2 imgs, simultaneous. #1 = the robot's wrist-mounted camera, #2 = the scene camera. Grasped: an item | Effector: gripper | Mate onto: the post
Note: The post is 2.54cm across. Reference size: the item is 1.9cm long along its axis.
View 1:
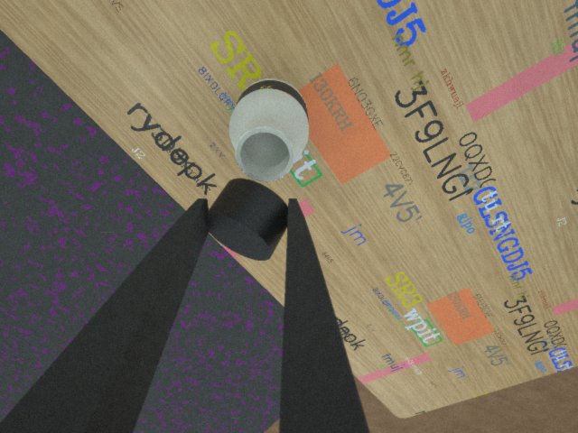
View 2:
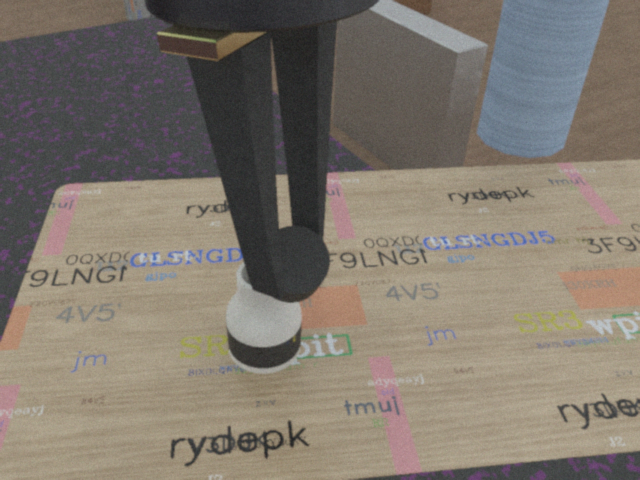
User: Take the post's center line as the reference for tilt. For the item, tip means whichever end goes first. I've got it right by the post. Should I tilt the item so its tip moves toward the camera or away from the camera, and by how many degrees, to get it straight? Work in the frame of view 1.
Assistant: Tip away from the camera, 28°
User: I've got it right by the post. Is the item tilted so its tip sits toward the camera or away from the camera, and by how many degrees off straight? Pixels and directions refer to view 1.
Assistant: Tip toward the camera, 28°
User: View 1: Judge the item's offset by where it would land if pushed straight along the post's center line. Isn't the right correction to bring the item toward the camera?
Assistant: Yes
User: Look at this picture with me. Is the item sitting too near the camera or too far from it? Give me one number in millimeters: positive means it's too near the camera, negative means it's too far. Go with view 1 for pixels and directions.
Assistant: -17.2 mm
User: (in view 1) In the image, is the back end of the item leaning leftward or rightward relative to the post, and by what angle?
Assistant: Leftward, 20°
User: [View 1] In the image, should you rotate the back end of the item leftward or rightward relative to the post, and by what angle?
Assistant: Rightward, 20°
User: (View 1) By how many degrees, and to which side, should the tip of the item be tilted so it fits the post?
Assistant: 20° to the left
